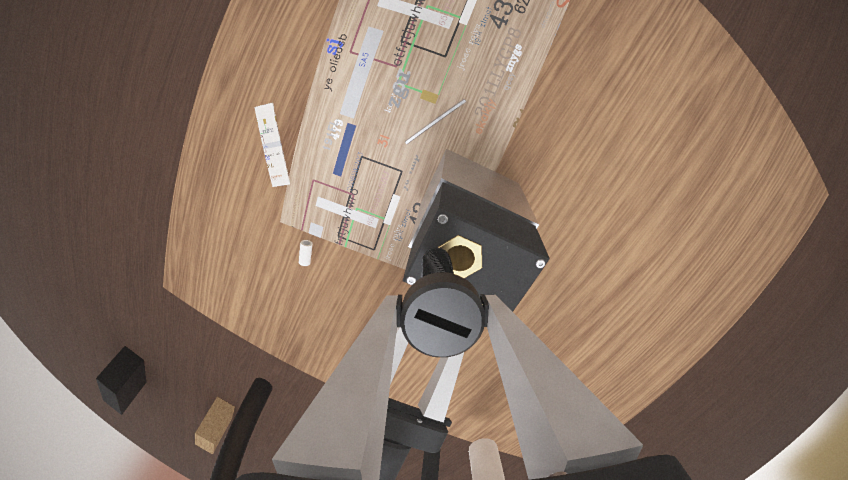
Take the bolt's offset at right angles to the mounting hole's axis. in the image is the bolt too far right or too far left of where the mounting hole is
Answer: too far left

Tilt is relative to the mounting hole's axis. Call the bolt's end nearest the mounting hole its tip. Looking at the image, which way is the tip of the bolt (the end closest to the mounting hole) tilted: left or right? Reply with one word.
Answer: left

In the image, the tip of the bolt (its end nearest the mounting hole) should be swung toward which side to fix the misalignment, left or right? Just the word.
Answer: right

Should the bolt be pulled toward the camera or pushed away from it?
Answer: pushed

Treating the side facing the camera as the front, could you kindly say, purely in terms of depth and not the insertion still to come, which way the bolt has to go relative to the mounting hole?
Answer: Toward the back

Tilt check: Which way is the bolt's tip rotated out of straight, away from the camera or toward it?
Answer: The tip is rotated 13° away from the camera.

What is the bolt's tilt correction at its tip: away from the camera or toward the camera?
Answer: The tip needs 13° toward the camera.

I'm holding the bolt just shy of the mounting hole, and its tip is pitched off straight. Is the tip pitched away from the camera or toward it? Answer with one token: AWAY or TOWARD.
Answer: AWAY
